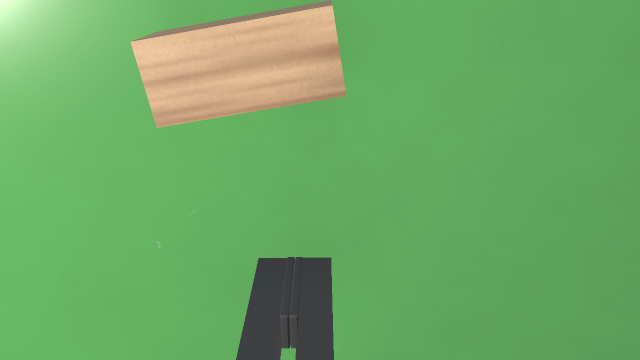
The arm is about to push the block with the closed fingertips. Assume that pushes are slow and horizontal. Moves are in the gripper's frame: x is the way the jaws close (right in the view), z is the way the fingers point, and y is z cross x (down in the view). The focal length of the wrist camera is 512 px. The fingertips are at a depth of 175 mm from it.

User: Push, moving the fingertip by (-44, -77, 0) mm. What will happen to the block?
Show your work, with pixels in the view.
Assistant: The push goes from (295, 270) to (134, 40).
In the view, it goes mostly up.
The center of mass is at (246, 61).
The push's line passes left of the center of mass.
Pushing up, left of the center of mass, turns it clockwise.
Answer: It slides, and turns clockwise by about 45° (seen from above).

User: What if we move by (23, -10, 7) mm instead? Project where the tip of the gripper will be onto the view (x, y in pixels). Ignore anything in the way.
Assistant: (361, 235)
